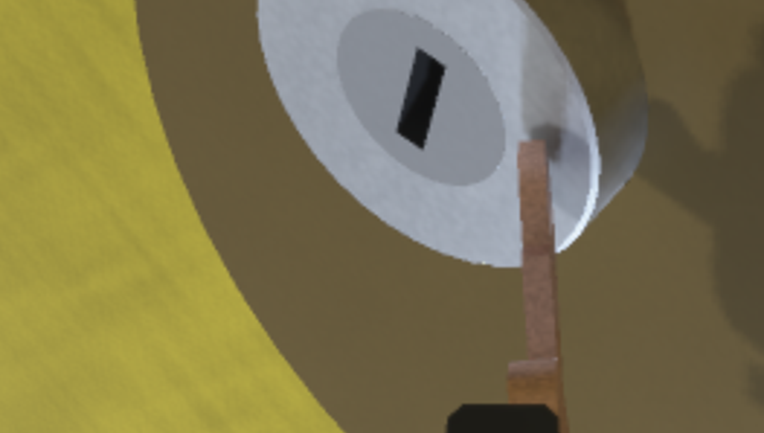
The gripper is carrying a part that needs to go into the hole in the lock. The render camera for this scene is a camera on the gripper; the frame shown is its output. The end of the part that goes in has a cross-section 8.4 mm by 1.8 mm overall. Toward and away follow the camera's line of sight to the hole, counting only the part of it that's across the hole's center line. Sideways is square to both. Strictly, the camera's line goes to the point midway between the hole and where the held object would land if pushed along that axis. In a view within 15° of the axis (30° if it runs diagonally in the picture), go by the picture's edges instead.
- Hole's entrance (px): [420, 99]
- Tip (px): [533, 152]
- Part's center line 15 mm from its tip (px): [542, 330]
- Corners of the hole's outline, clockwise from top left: [417, 46], [446, 65], [423, 150], [396, 131]
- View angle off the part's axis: 49°
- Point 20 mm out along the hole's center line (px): [248, 267]
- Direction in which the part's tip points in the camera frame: [-0.05, -0.87, 0.48]
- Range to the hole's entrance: 16.3 cm

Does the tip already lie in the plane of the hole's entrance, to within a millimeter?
Yes
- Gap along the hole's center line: 0.9 mm
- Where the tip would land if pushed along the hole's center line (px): [540, 145]

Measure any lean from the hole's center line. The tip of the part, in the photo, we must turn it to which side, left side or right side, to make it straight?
right

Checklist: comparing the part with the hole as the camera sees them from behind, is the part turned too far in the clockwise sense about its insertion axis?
No

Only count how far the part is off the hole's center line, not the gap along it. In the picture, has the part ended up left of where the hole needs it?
No

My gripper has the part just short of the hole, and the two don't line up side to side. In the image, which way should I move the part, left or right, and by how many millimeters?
Left, 8.0 mm

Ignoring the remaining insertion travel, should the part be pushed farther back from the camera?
Yes.

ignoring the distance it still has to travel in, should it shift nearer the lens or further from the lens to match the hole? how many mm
further from the lens, 6.0 mm
